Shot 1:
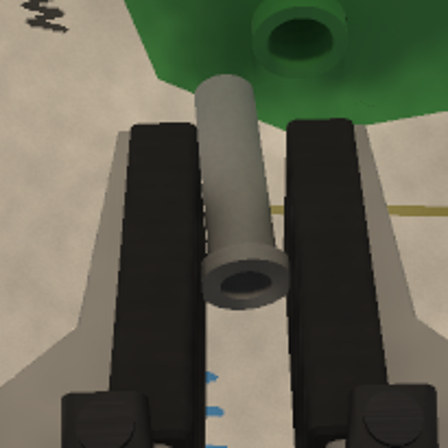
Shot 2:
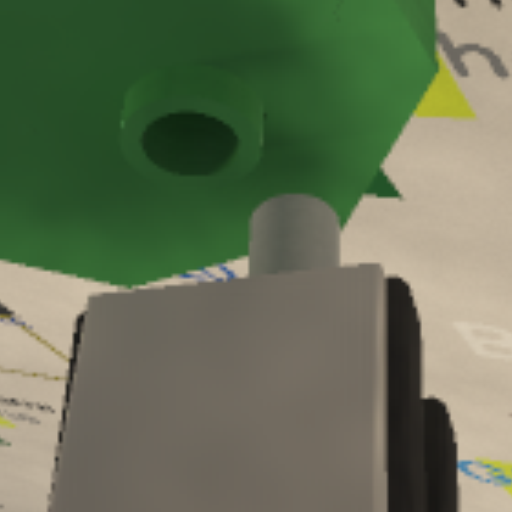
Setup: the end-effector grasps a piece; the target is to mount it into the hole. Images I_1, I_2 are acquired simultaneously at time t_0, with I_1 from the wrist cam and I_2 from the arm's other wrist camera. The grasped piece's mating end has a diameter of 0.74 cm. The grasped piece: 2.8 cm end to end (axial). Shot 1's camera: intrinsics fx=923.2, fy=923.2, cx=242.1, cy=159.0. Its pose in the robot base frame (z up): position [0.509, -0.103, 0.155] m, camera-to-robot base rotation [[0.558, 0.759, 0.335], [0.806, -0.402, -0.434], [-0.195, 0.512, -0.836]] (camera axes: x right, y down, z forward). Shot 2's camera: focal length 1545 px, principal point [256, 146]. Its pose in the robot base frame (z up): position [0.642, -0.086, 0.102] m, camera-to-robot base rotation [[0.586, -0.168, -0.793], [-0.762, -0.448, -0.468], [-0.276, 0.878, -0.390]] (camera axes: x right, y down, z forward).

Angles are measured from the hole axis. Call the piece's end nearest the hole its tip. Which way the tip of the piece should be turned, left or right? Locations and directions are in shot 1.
It should be turned to the right.

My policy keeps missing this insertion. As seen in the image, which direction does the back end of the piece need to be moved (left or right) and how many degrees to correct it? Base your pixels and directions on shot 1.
Left, 4 degrees

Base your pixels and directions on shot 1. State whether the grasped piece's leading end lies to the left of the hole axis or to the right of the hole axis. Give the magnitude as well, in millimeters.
9.6 mm left

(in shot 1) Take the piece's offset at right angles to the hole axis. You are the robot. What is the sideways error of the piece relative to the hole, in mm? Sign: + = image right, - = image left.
-9.6 mm

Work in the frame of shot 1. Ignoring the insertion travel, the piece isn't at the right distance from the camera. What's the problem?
It's too far from the camera.

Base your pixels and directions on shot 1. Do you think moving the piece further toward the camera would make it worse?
No

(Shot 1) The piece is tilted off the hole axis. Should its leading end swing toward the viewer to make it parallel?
No

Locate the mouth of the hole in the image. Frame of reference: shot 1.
[300, 43]

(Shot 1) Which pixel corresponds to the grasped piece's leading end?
[224, 95]

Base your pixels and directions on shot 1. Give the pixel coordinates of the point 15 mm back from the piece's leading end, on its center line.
[235, 191]

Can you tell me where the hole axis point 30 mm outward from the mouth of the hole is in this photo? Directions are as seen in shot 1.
[318, 246]

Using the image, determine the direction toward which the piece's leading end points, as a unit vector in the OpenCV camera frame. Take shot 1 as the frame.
[-0.10, -0.77, 0.63]

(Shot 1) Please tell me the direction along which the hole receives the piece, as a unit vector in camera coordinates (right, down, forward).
[-0.02, -0.75, 0.66]

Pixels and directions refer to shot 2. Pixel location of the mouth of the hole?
[190, 144]

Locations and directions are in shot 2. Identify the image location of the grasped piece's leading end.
[294, 224]

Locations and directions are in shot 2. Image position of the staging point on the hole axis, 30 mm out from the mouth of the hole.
[158, 477]

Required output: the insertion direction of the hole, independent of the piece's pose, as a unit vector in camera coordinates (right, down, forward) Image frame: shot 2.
[0.05, -0.76, 0.65]

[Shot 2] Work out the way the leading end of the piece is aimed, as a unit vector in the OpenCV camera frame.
[0.03, -0.70, 0.71]

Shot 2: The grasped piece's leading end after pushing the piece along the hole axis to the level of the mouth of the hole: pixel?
[295, 206]

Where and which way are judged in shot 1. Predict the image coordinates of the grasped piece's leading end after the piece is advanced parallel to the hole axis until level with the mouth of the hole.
[223, 84]

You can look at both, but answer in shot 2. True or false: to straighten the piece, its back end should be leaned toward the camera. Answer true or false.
false

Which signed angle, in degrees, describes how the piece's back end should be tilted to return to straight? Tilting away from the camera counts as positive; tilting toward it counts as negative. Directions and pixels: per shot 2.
+5°
